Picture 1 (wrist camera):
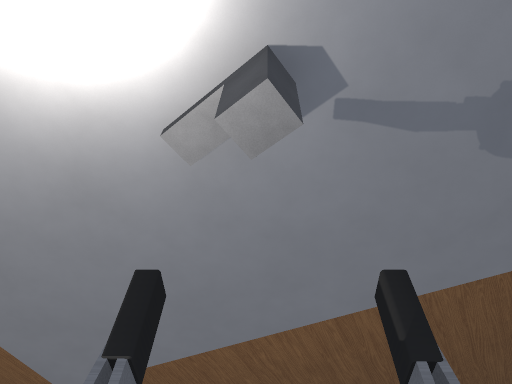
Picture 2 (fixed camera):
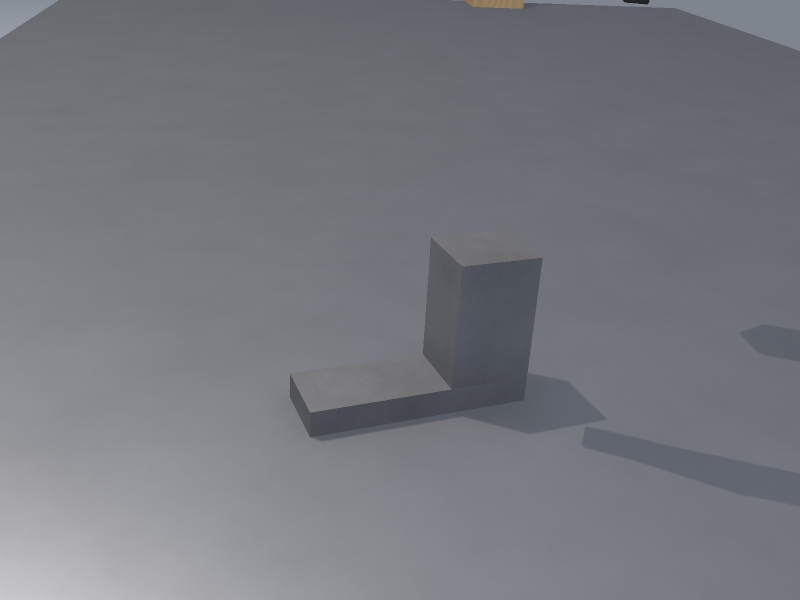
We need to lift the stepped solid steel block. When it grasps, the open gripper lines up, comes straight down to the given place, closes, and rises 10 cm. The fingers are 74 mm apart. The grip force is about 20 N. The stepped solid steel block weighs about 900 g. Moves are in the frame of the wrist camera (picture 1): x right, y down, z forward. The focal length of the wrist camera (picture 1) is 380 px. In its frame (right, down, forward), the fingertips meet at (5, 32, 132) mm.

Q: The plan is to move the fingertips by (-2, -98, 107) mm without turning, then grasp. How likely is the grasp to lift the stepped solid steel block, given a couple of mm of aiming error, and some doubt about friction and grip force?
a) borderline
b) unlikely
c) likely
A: a

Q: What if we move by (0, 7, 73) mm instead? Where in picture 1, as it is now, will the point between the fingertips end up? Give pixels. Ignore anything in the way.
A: (264, 264)

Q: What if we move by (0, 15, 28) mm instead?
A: (267, 303)

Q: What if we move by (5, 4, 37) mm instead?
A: (276, 272)

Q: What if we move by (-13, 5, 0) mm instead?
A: (231, 298)
